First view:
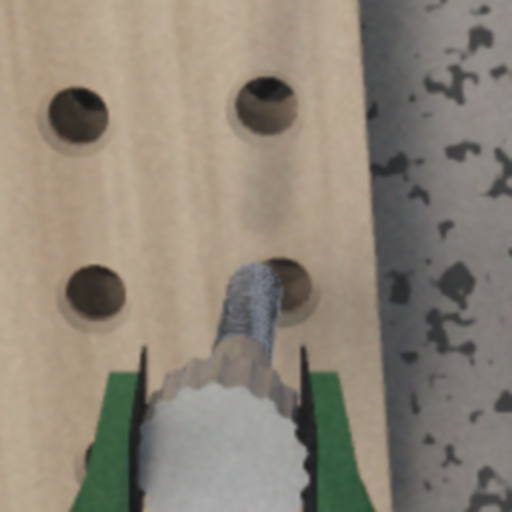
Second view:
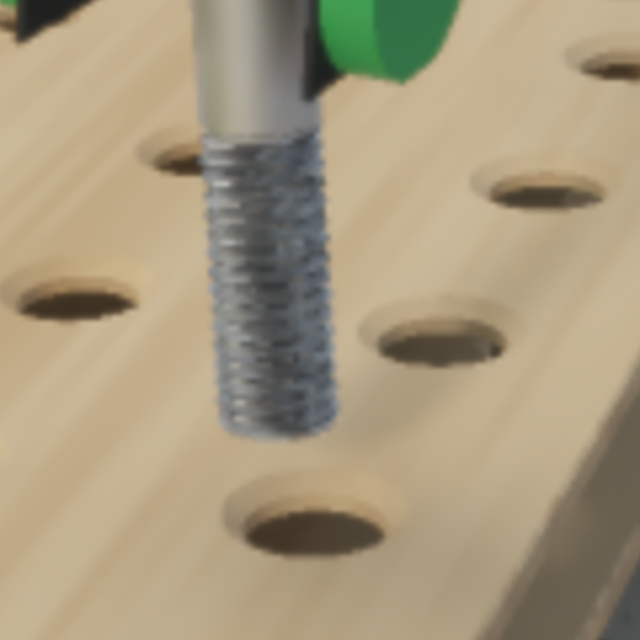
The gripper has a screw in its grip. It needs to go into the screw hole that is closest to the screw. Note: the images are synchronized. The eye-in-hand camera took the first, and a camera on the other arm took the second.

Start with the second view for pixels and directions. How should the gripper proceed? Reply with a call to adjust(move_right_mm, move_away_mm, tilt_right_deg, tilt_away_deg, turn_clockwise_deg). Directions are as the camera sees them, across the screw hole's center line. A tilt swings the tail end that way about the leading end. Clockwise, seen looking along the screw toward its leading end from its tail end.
adjust(2.5, -5.1, 1, -3, 0)

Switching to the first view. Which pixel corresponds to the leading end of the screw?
(255, 287)

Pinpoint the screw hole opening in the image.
(280, 290)

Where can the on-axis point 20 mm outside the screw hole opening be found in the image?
(276, 352)

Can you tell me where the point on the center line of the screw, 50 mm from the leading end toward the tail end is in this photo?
(221, 462)

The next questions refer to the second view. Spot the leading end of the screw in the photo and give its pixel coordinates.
(278, 420)

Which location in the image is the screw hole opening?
(314, 511)

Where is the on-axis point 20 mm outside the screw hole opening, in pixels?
(305, 284)

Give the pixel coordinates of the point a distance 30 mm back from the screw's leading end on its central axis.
(256, 68)

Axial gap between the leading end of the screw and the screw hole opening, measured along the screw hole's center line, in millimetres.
5.7 mm

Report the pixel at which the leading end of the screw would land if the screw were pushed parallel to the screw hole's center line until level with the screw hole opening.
(281, 482)

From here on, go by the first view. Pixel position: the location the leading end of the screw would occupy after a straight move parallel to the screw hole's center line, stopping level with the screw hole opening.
(256, 271)
